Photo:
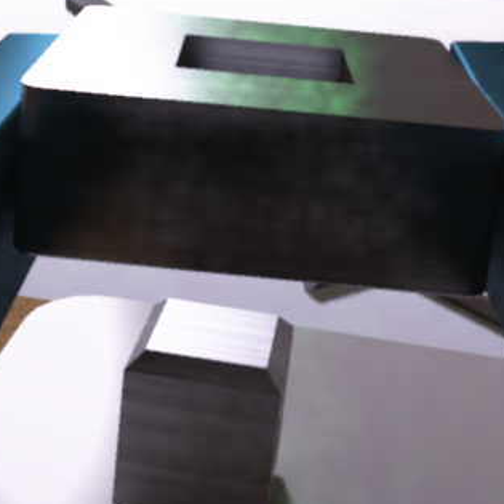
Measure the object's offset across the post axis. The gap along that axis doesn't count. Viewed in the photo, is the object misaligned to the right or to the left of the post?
Right
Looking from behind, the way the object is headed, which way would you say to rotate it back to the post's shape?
Clockwise.
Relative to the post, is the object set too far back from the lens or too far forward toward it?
Too far forward toward the lens, 3.7 mm.
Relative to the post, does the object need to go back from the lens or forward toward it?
Back from the lens, 3.7 mm.
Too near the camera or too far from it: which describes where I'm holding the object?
Too near the camera.
